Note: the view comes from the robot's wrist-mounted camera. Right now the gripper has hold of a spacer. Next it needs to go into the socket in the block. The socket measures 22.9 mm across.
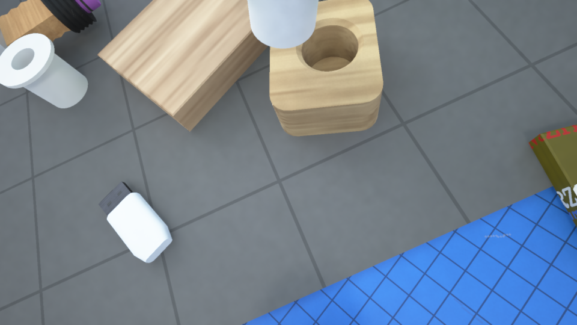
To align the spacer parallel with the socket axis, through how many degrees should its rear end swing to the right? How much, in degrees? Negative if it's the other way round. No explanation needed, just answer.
-11
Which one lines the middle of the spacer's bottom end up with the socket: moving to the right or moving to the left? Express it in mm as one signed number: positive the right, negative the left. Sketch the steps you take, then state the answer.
Bottom at (282, 22), socket at (329, 44)
Gap along the axis ≈ 18.9 mm
Pushed straight in, it lands at (291, 57)
Its miss has a component of 38.9 px to the left
Scale that way ≈ 2.52 px/mm
Offset = 38.9 / 2.52 = 15.4 mm
=> +15.4
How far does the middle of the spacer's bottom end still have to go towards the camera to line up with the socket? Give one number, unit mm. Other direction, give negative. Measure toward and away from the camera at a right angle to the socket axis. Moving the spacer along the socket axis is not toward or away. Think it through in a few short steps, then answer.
Bottom at (282, 22), socket at (329, 44)
Gap along the axis ≈ 18.9 mm
Pushed straight in, it lands at (291, 57)
Its miss has a component of 4.9 px nearer to the camera
Scale that way ≈ 2.01 px/mm
Offset = 4.9 / 2.01 = 2.4 mm
=> -2.4
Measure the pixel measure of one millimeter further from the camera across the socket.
2.0
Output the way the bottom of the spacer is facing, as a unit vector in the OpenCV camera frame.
[0.00, 0.35, 0.94]
